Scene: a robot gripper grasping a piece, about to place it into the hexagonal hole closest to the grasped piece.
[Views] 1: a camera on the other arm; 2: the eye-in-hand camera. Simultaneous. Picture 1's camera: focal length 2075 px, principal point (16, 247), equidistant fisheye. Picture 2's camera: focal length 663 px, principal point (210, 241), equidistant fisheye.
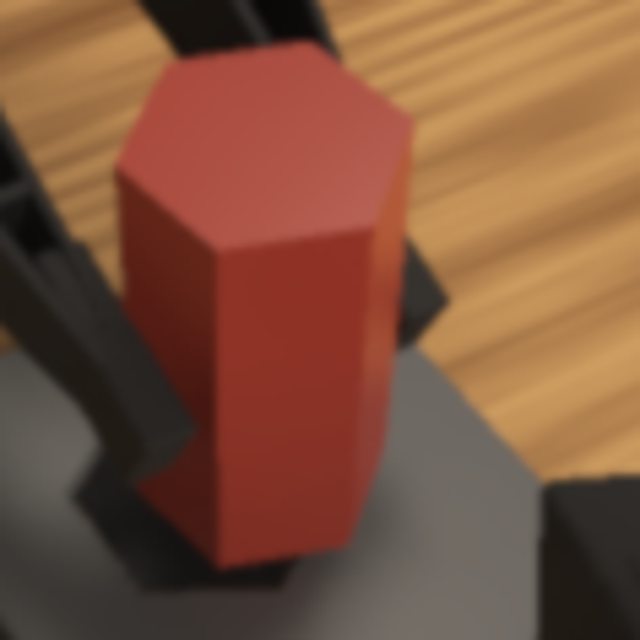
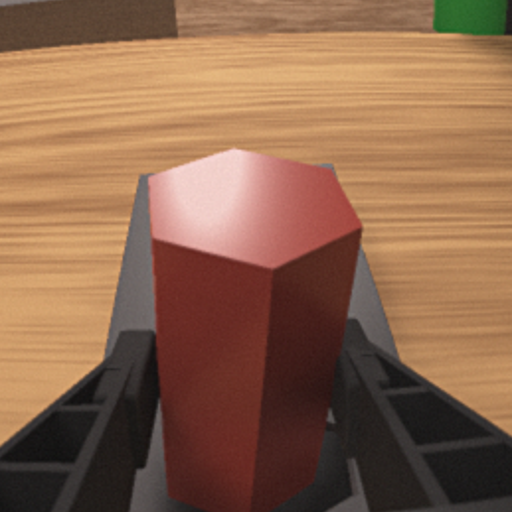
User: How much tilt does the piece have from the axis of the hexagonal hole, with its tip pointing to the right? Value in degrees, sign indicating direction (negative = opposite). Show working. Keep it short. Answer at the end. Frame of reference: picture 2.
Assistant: Tip at (235, 457)
50 mm back along its center line: (246, 279)
If it were straight, that would be at (223, 273)
The difference has a component of 22.8 px to the right
At about 5.84 px/mm, that's 22.8 / 5.84 = 3.9 mm
Its rear end leans asin(3.9 / 50) = 4° that way, so its tip points to the left
Answer: -4
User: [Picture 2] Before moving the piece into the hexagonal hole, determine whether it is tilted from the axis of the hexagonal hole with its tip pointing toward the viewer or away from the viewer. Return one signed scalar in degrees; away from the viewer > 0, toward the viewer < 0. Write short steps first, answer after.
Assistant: If it were straight, the piece would be seen about 39° from end-on
It's seen about 37° from end-on
Its rear end leans 39 - 37 = 2° toward the viewer, so its tip points away from the viewer
Answer: 2
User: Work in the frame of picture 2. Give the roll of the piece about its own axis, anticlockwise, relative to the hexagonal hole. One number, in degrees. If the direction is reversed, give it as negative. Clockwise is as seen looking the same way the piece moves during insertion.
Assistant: 7
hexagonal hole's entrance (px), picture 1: (201, 491)
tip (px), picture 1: (260, 466)
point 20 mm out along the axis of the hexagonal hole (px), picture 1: (213, 405)
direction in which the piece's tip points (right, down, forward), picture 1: [0.08, 0.66, 0.74]
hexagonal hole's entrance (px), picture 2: (276, 465)
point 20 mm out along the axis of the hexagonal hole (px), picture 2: (276, 404)
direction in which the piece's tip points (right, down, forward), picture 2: [-0.01, 0.82, 0.57]
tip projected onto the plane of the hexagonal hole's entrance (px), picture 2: (236, 461)
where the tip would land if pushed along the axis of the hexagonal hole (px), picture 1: (259, 473)
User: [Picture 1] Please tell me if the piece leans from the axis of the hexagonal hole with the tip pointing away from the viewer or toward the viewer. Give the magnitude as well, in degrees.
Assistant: 1° away
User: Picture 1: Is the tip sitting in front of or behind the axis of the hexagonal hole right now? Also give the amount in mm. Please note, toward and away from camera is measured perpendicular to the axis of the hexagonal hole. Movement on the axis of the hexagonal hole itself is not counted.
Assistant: 4.7 mm behind
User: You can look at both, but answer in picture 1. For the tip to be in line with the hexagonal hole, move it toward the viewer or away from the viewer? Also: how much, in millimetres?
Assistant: 4.7 mm toward
